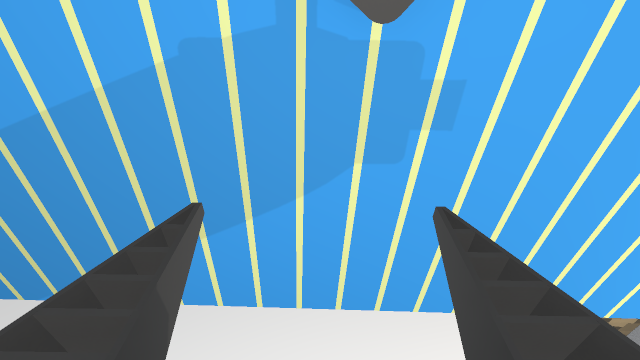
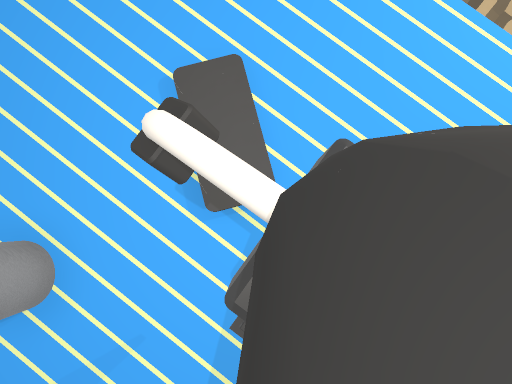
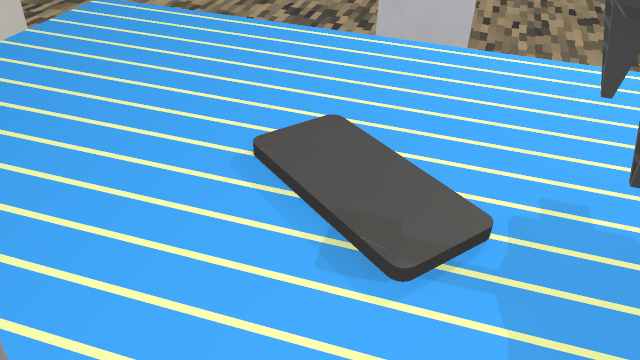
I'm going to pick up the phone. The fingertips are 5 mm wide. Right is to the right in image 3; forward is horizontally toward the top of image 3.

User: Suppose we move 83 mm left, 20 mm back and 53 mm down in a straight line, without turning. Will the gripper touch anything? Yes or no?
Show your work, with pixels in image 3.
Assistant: Path of the gripper's tip: [619, 135] to [415, 254]
Height above the table: 86 mm to 33 mm
Nothing is in the way.
Answer: No
